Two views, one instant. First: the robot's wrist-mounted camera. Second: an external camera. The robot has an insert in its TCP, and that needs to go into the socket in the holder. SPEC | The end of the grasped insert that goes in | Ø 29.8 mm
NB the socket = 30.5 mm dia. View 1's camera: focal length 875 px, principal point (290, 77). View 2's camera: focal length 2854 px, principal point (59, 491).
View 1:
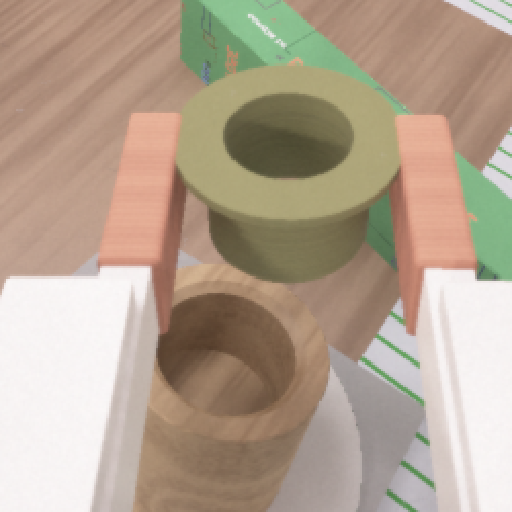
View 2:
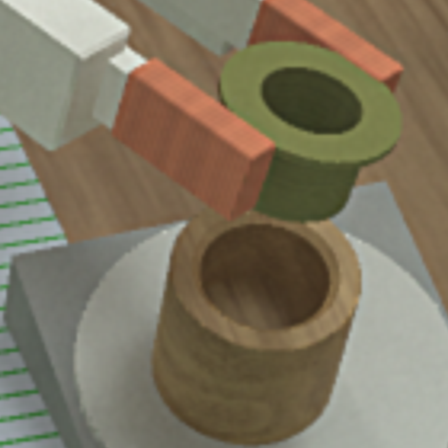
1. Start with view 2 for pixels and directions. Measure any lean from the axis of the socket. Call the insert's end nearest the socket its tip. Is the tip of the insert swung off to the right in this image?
No.

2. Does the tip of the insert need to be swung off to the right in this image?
Yes.

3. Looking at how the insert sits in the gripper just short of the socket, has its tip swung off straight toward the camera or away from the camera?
Its tip has swung 13° toward the camera.

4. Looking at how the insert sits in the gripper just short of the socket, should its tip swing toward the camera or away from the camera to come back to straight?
Its tip should swing 13° away from the camera.

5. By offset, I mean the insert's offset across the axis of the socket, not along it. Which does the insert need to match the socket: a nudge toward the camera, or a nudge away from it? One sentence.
It needs a nudge away from the camera.

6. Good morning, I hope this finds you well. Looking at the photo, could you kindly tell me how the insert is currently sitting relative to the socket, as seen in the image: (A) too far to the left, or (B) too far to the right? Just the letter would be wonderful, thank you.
A
